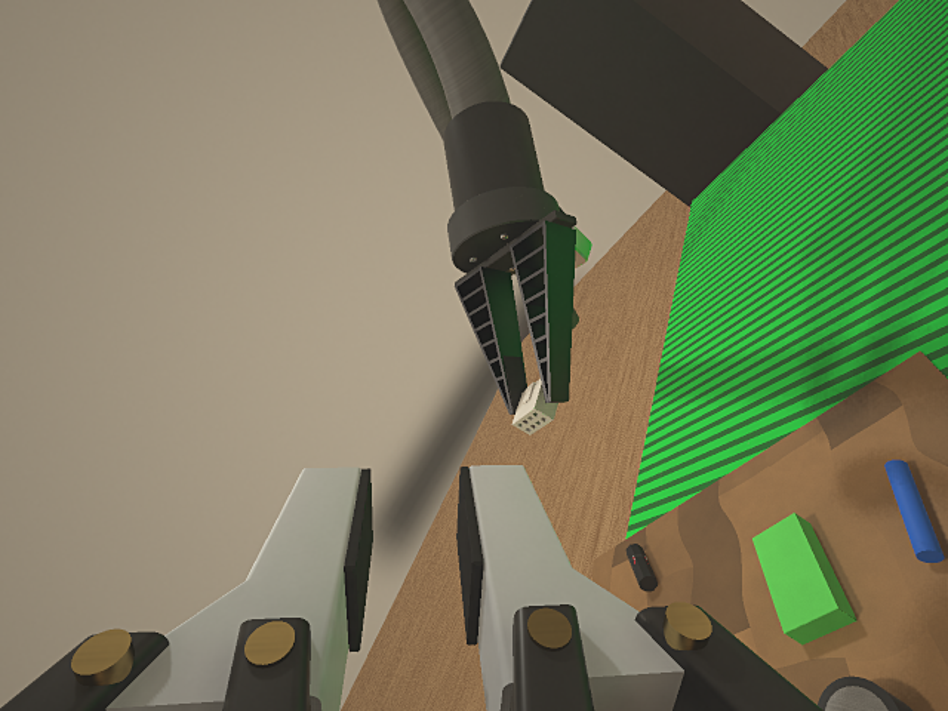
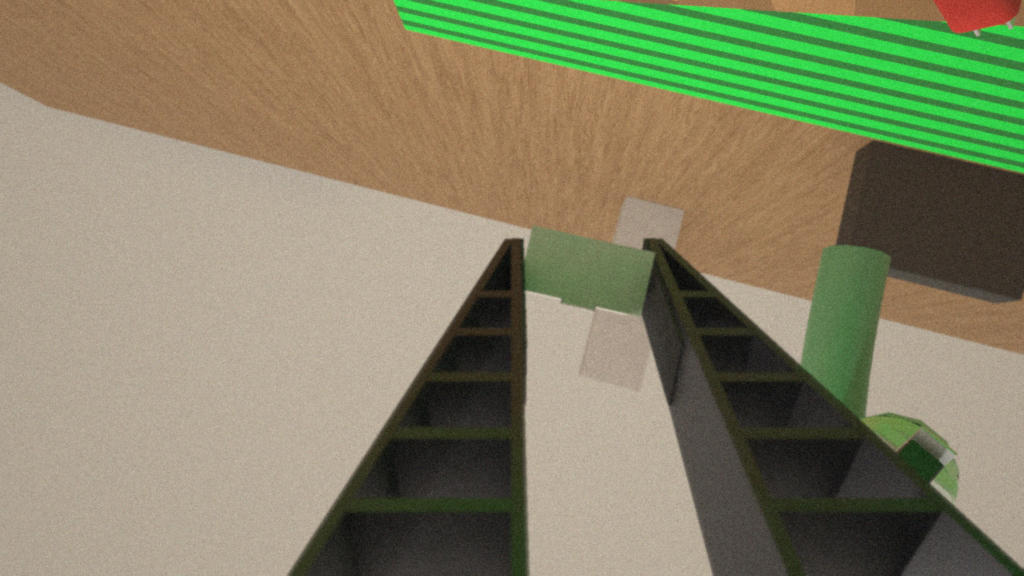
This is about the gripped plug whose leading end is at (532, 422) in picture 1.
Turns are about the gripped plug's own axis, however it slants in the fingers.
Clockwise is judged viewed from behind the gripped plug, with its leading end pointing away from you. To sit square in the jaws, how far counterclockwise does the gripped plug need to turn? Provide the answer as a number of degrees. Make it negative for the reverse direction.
13
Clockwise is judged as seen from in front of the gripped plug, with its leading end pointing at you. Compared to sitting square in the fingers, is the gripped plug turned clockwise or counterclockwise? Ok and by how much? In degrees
Counterclockwise, 13°
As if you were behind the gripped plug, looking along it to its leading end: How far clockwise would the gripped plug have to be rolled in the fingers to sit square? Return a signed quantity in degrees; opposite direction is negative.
-13
